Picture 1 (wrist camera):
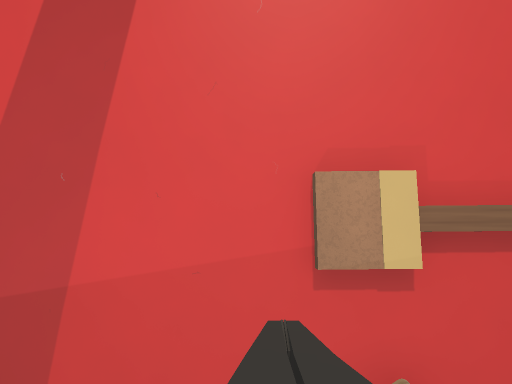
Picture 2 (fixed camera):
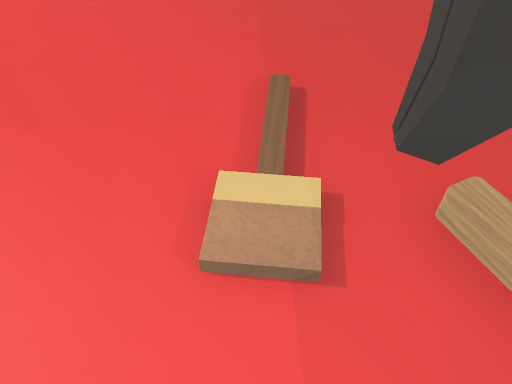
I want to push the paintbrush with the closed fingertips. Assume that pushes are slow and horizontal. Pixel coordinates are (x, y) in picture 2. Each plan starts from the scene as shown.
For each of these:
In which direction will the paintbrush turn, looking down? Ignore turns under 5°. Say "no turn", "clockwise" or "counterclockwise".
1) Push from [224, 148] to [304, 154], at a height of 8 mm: clockwise
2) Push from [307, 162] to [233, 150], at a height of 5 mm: counterclockwise
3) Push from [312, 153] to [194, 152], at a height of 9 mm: counterclockwise
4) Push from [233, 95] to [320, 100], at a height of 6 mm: clockwise
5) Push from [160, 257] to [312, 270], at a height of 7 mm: counterclockwise
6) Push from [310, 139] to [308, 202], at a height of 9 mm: clockwise
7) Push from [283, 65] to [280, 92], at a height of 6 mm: no turn
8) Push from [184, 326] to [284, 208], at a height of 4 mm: counterclockwise
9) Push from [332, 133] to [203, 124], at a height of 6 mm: counterclockwise
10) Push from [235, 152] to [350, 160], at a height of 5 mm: clockwise
